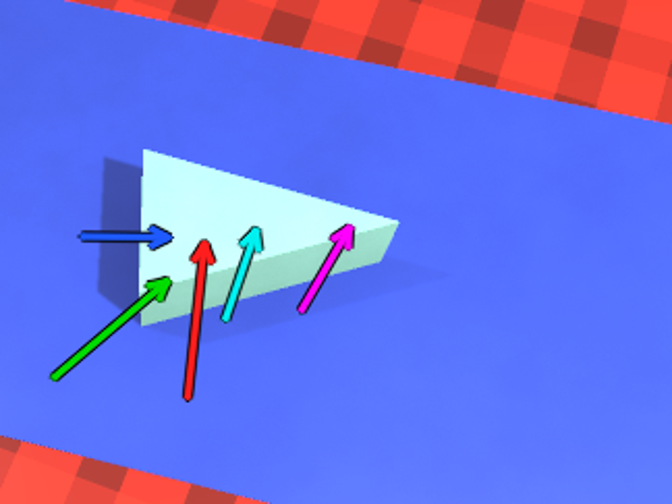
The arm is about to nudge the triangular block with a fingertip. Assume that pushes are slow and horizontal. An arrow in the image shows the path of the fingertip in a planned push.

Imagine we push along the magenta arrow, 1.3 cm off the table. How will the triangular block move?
It slides, and turns counterclockwise by about 25° (seen from above).

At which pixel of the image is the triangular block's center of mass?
[224, 240]

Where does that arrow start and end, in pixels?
From [301, 309] to [349, 228]
